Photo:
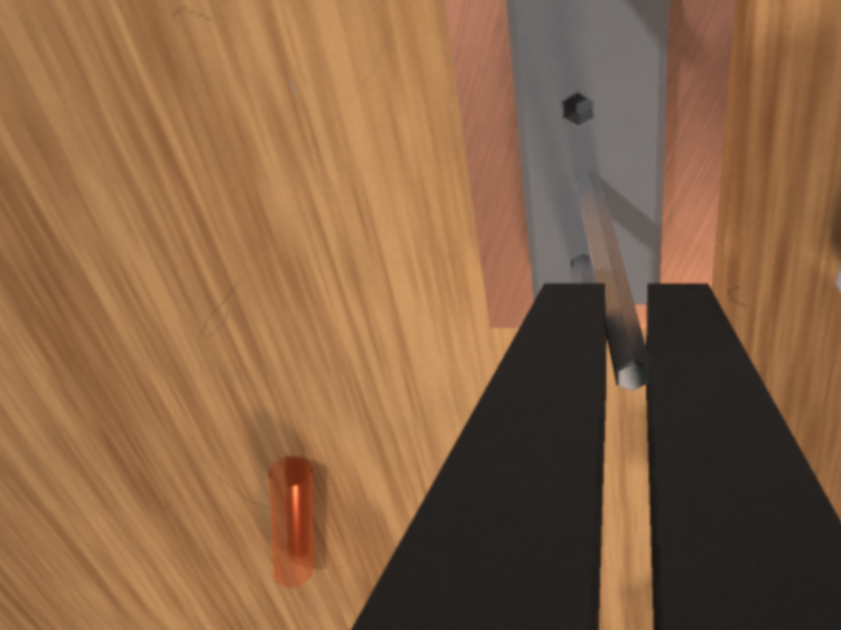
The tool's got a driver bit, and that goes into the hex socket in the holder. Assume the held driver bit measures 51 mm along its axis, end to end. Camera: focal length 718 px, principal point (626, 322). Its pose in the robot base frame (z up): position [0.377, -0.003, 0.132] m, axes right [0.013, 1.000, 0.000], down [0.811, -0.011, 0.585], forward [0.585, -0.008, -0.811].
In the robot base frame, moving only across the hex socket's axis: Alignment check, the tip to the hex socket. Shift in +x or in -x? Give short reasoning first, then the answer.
Move right ≈ -3.2 mm, along [0.16, 0.99, 0.00]
Move away from the camera ≈ -12.4 mm, along [0.99, -0.16, 0.00]
x: -3.2 × 0.16 + -12.4 × 0.99 = -12.8 mm
Answer: -x

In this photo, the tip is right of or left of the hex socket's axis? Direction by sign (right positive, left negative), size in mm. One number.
+3.2

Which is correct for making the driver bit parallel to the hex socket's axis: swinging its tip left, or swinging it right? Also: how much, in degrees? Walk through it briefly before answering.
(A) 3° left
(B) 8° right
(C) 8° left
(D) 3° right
Tip at (588, 184)
50 mm back along its center line: (632, 371)
If it were straight, that would be at (570, 371)
The difference has a component of 62.0 px right
At about 8.7 px/mm, that's 62.0 / 8.7 = 7.1 mm
Its tail end leans asin(7.1 / 50) = 8° that way, so its tip points left
Answer: B

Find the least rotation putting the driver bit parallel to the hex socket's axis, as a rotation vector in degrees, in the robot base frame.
[8, -1, 0]

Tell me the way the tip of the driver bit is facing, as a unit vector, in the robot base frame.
[-0.01, -0.14, -0.99]

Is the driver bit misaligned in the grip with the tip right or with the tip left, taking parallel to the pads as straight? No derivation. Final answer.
Left

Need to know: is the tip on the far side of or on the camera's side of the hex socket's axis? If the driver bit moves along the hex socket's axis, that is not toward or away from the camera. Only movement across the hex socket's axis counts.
Far side

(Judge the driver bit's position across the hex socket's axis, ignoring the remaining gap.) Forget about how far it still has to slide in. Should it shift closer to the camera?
Yes

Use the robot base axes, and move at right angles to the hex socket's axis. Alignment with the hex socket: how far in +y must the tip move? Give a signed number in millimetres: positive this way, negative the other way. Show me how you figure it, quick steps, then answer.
Move right ≈ -3.2 mm, along [0.16, 0.99, 0.00]
Move away from the camera ≈ -12.4 mm, along [0.99, -0.16, 0.00]
y: -3.2 × 0.99 + -12.4 × -0.16 = -1.2 mm
Answer: -1.2

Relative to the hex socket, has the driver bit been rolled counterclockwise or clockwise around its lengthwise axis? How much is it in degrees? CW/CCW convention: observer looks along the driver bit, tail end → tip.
0°

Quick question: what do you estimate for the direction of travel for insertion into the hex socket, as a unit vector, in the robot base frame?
[0.00, 0.00, -1.00]
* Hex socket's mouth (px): (577, 110)
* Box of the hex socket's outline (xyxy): [563, 94, 592, 125]
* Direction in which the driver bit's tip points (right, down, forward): [-0.14, -0.58, 0.80]
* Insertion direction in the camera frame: [0.00, -0.59, 0.81]
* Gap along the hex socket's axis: 0.4 mm
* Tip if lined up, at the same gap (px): (577, 111)
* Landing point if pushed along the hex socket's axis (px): (588, 183)
